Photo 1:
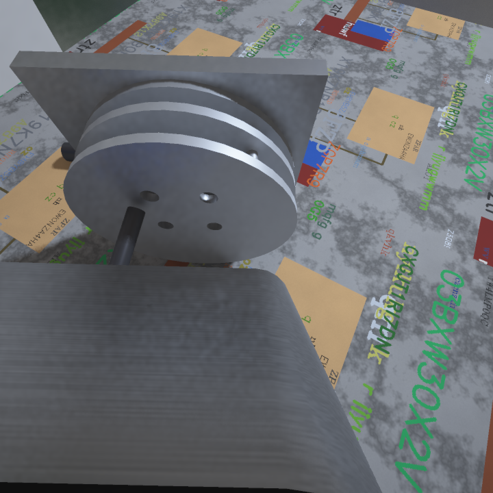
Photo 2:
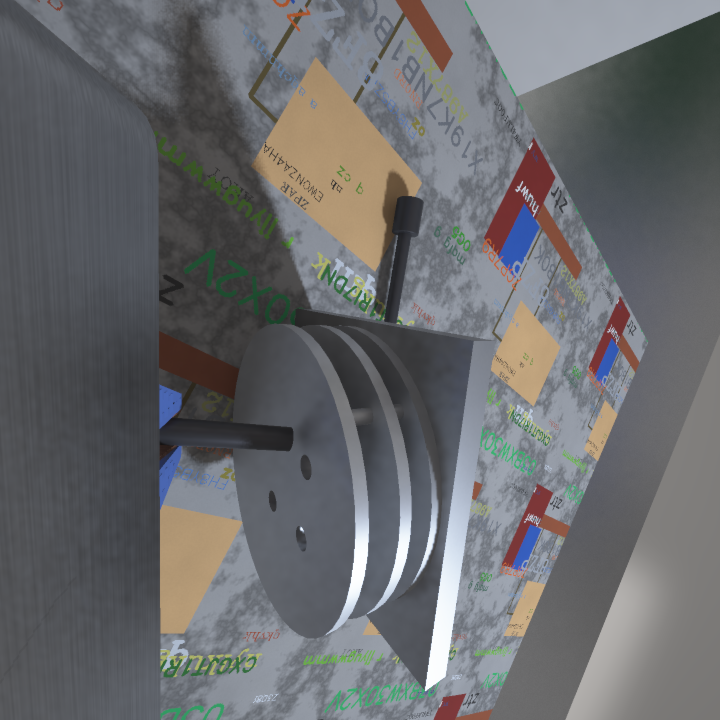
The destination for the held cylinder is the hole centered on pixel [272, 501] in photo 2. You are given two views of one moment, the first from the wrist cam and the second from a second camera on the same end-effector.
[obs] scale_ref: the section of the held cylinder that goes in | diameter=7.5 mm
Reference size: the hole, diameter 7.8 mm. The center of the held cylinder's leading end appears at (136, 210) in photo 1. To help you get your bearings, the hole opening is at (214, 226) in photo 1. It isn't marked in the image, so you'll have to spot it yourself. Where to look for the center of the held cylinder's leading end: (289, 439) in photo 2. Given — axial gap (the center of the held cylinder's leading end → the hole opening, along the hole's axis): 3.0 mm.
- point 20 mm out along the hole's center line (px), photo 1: (211, 263)
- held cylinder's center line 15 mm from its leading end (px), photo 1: (125, 243)
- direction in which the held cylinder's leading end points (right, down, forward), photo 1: [0.18, -0.95, 0.26]
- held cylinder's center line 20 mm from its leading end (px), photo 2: (223, 434)
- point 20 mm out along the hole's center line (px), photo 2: (216, 514)
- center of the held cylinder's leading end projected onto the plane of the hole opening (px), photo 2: (298, 437)
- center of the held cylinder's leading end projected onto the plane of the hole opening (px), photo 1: (137, 204)

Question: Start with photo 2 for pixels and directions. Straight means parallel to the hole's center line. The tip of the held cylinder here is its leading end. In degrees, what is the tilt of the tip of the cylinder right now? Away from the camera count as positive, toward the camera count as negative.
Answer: -3.4°

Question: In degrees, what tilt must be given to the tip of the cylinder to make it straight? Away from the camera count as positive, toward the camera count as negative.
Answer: +3.4°

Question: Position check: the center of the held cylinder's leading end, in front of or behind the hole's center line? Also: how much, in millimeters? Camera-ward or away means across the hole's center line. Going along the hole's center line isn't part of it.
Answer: 31.4 mm in front

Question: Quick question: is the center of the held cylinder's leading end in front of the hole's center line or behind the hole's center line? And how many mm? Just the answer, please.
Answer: 31.4 mm in front

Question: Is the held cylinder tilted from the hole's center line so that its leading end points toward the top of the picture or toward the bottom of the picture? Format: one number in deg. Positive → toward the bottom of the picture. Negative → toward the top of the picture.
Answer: +12.3

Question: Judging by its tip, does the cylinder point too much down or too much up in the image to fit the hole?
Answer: down

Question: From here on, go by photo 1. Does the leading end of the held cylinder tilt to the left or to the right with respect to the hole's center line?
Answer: right

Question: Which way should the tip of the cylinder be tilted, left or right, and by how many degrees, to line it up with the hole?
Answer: Left, 6.1 degrees
